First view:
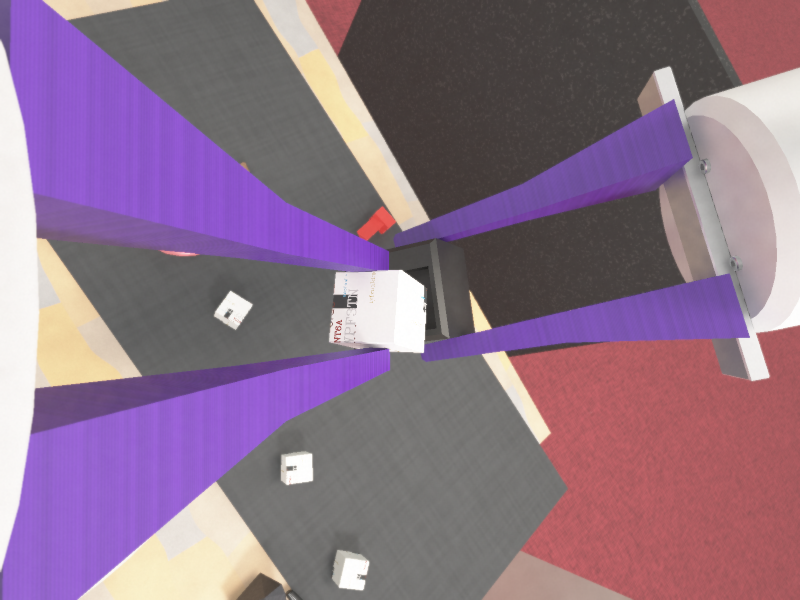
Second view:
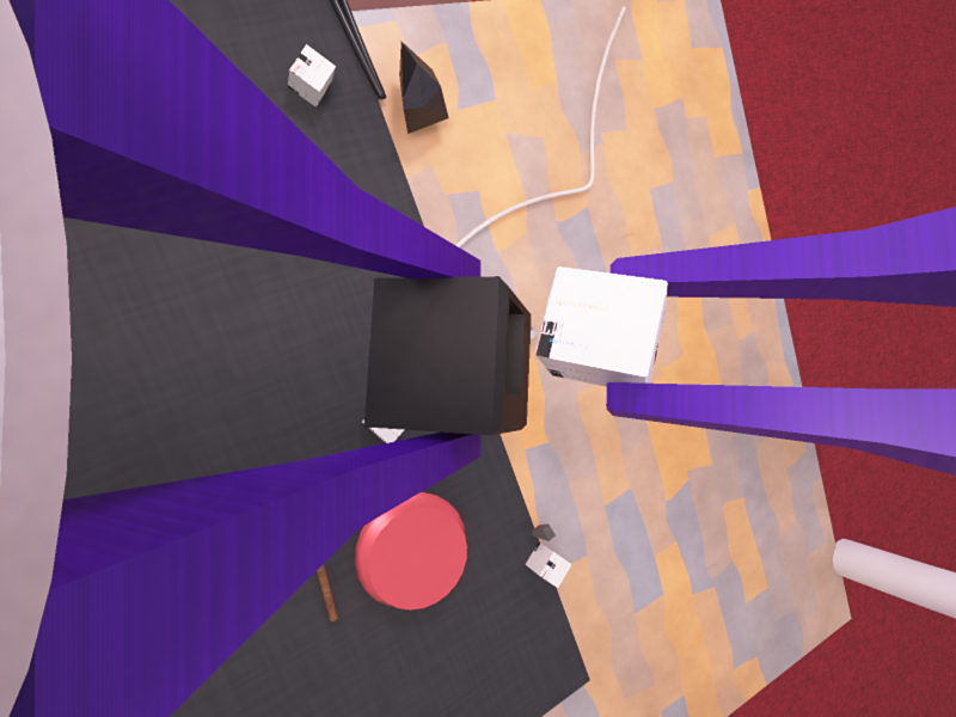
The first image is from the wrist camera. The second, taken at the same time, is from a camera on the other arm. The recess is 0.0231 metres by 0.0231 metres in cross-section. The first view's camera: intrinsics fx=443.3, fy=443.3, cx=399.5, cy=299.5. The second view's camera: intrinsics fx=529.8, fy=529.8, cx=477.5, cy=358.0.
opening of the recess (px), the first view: (404, 301)
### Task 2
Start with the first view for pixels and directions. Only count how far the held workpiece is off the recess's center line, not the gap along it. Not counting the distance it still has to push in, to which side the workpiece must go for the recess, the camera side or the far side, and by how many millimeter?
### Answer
To the far side, 1.4 mm.
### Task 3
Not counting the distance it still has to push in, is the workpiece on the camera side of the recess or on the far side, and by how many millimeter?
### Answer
On the camera side, 1.4 mm.
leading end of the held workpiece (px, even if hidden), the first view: (396, 320)
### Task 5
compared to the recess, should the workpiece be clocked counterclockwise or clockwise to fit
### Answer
counterclockwise
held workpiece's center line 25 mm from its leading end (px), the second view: (654, 341)
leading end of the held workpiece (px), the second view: (553, 324)
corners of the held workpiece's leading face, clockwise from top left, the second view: (556, 268), (569, 299), (551, 373), (534, 353)
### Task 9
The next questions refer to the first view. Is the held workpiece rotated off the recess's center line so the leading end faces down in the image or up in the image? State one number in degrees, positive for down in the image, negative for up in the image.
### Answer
11
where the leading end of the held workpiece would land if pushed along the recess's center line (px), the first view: (407, 319)
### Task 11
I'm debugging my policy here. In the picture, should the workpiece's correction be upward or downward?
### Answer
Upward
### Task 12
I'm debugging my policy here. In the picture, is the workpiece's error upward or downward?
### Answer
Downward
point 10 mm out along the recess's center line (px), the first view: (391, 301)
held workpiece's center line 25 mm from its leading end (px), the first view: (364, 306)
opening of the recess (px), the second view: (515, 350)
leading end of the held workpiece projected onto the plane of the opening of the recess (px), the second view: (516, 324)
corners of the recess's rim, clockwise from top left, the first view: (374, 276), (428, 265), (436, 328), (381, 335)
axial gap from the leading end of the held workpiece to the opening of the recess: 9.6 mm
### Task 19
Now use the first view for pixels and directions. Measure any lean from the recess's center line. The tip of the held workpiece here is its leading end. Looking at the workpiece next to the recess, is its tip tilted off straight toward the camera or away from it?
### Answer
Its tip is tilted off away from the camera.
